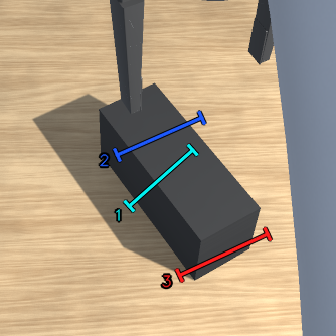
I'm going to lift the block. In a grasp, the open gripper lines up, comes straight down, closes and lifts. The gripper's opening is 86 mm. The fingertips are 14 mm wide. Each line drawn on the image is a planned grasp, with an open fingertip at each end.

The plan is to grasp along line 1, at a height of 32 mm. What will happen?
It's held firmly, and lifts cleanly.
